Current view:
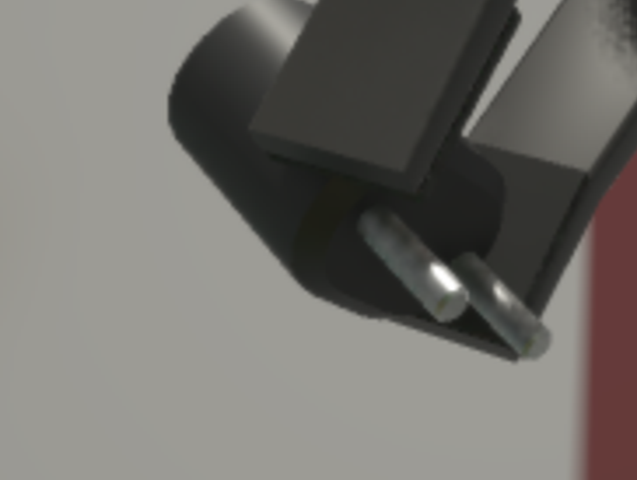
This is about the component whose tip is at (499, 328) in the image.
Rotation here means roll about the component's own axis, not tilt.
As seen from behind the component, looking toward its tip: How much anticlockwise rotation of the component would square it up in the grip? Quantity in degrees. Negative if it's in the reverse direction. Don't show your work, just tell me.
17
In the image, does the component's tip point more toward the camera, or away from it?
toward
